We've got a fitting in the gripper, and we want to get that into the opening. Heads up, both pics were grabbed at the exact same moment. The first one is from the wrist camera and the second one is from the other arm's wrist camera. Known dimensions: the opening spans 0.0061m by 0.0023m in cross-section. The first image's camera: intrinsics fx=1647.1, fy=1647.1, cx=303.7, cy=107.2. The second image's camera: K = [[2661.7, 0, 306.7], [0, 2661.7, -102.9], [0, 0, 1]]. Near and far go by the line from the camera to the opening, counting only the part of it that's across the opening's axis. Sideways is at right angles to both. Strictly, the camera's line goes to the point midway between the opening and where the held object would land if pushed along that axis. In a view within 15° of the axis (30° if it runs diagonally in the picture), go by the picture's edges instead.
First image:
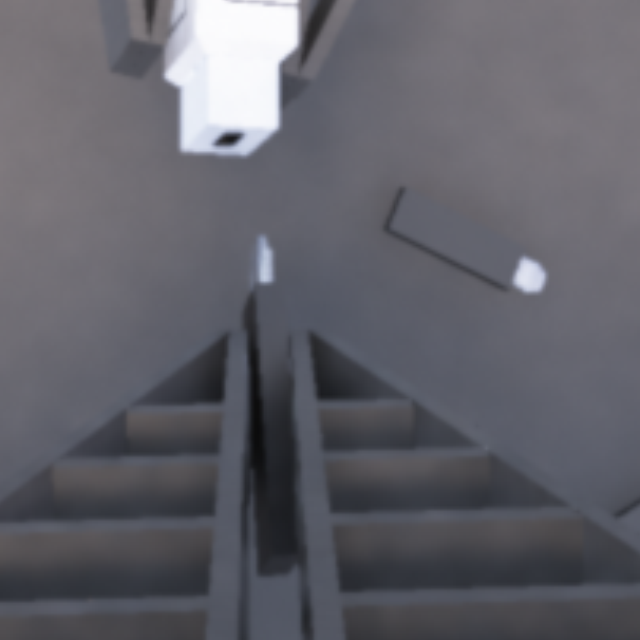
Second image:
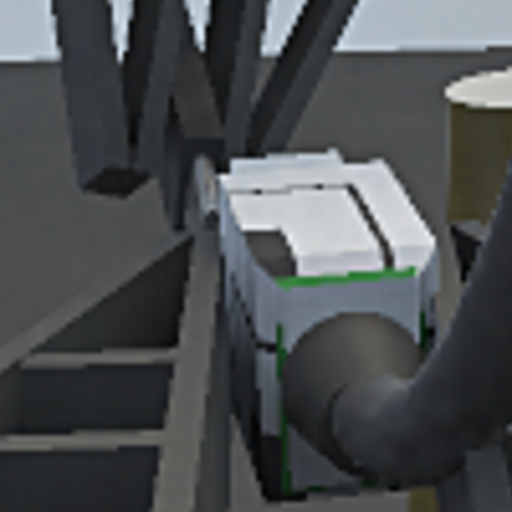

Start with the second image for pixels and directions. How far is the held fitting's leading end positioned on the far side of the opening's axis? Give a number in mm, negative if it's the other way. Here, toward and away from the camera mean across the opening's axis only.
1
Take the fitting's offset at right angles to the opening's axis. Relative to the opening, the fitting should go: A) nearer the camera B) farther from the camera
A
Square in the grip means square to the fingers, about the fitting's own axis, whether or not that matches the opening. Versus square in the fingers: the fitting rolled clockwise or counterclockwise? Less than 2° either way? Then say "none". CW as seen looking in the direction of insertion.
Clockwise
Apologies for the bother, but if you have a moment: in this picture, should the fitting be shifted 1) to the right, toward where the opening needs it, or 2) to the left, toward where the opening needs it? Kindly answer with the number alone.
1
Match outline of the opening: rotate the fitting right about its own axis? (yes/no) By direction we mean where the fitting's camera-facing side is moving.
No
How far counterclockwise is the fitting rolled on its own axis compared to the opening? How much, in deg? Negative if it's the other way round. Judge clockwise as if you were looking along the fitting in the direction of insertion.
7
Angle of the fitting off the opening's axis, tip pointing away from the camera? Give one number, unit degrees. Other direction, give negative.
11
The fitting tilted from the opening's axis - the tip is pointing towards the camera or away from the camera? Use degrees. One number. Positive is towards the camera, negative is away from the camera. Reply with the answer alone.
-11
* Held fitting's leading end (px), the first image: (258, 243)
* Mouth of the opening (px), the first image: (228, 139)
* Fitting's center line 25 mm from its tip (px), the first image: (276, 509)
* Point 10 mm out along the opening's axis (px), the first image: (227, 245)
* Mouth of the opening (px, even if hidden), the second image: (286, 238)
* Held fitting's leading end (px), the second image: (209, 234)
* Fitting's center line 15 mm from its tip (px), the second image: (181, 125)
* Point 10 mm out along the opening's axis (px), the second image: (263, 190)
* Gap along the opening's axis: 9 mm
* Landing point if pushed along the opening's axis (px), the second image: (227, 281)
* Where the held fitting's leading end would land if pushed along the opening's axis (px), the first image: (258, 148)
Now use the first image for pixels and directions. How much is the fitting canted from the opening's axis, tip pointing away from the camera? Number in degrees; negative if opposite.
11
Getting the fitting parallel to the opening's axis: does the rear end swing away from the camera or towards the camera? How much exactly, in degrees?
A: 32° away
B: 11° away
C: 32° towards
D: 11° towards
B
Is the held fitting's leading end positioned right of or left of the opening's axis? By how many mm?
Right, 3 mm
